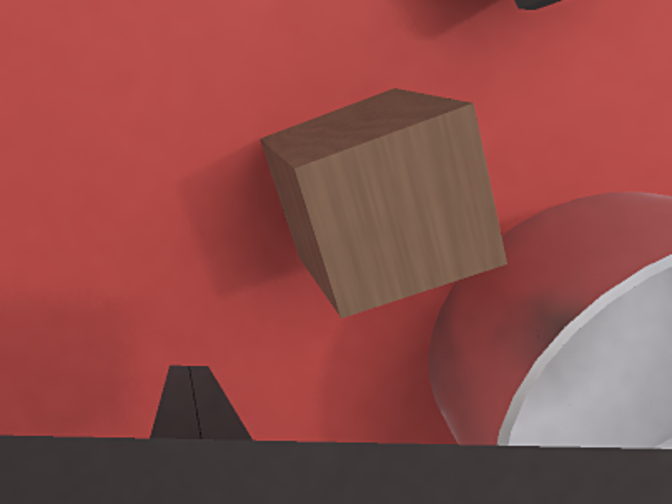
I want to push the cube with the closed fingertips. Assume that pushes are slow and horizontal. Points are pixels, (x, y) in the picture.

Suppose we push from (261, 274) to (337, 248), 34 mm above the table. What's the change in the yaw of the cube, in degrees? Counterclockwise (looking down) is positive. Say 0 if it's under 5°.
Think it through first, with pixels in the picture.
In the picture, it goes mostly right.
The center of mass is at (369, 194). Projected to the push's height, it's at (381, 202).
The push's line passes below the center of mass.
Pushing right, below the center of mass, turns it counterclockwise.
Answer: 11
